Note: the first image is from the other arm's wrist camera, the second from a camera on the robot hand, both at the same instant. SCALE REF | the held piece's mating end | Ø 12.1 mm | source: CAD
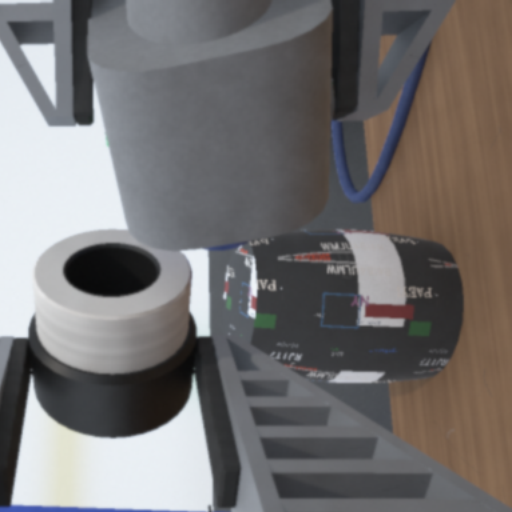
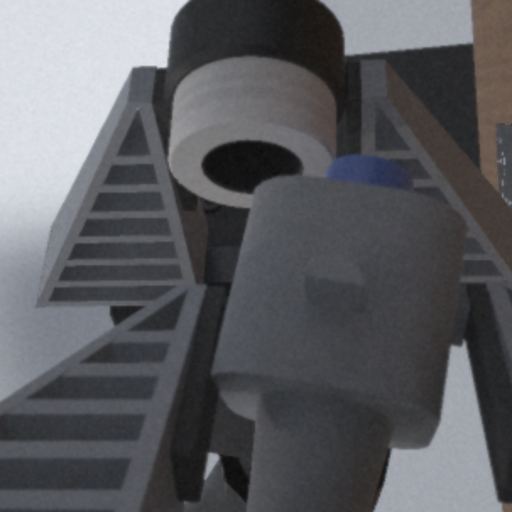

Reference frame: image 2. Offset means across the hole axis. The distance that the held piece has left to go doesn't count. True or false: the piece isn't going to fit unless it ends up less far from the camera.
False

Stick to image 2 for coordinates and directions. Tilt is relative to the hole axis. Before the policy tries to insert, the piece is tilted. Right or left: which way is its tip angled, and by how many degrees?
Right, 10.7 degrees

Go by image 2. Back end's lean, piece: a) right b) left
b

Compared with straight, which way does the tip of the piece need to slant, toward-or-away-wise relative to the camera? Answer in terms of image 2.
Away from the camera

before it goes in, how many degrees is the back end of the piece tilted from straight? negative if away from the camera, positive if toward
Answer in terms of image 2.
-5.3°

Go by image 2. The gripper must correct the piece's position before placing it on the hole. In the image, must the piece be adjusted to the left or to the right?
To the left

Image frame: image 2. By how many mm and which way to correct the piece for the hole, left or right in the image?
17 mm left
